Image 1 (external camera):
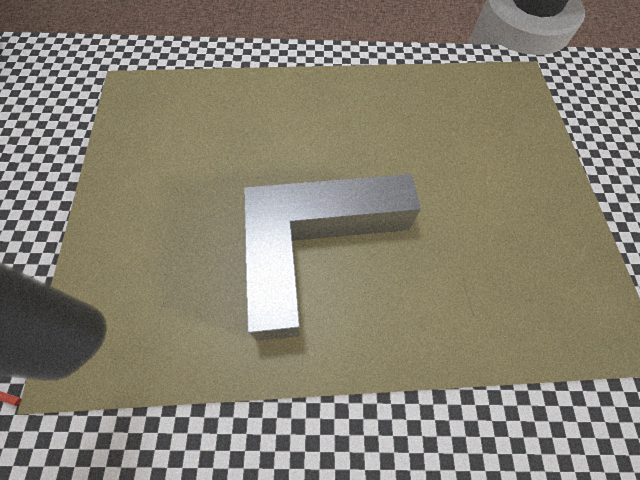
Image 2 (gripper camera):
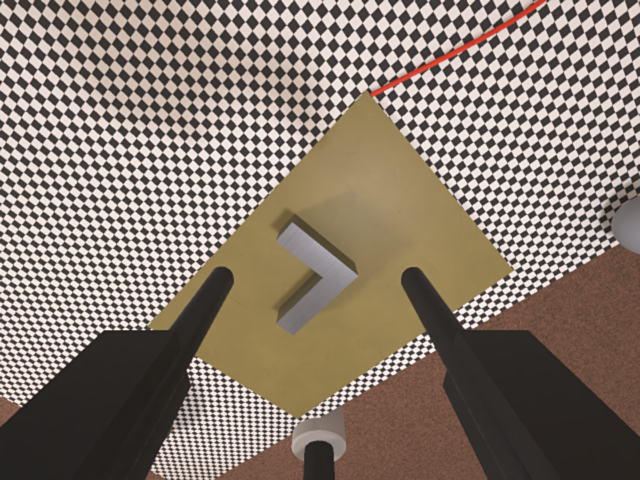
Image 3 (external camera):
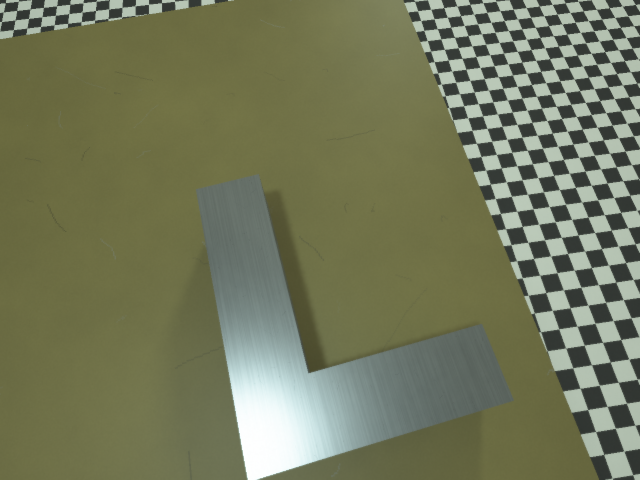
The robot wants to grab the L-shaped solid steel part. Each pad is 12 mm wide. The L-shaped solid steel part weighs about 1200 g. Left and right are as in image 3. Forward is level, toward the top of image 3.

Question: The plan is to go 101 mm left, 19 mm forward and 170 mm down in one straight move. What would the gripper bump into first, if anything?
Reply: The L-shaped solid steel part
